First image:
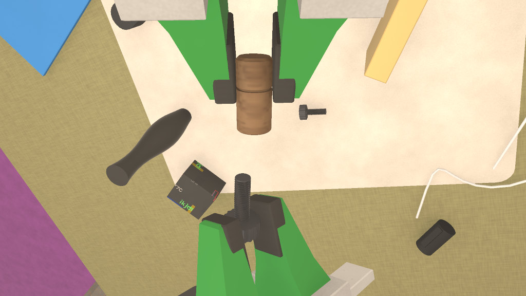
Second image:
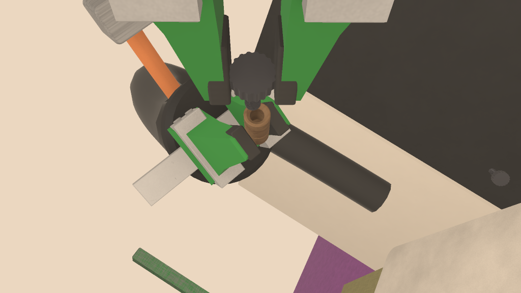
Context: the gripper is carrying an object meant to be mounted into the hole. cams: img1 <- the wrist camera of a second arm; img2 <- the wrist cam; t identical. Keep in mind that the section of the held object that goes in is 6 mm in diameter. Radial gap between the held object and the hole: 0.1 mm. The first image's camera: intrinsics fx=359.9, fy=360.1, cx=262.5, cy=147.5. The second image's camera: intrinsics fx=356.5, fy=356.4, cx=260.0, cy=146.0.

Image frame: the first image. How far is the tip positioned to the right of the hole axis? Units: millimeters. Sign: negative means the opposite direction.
-4
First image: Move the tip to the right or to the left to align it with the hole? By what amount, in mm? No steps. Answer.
4 mm right
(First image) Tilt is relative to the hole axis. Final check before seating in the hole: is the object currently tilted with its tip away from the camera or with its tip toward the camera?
It is tilted with its tip 2.8° toward the camera.
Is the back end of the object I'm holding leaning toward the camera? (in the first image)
No.
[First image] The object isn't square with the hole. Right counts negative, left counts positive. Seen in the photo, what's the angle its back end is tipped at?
1.9°
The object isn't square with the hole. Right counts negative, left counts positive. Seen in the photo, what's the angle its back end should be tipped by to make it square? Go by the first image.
-1.9°
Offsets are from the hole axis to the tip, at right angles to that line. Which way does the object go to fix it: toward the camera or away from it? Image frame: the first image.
Toward the camera, 2 mm.
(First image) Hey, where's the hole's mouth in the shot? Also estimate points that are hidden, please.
(254, 129)
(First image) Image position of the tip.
(242, 177)
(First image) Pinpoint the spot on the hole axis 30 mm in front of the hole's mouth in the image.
(253, 206)
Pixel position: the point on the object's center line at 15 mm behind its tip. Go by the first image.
(241, 211)
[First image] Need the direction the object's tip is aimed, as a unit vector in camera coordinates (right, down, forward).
[0.05, -0.90, -0.44]
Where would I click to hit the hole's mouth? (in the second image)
(257, 114)
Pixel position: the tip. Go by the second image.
(252, 103)
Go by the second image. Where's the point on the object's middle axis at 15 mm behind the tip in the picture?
(252, 85)
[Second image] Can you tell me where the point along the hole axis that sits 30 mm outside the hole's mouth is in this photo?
(257, 78)
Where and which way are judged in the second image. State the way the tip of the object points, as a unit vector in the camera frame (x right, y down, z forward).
[-0.02, 0.26, 0.96]
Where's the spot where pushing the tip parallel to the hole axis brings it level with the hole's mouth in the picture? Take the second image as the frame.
(253, 123)
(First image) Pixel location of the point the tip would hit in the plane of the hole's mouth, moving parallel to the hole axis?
(242, 127)
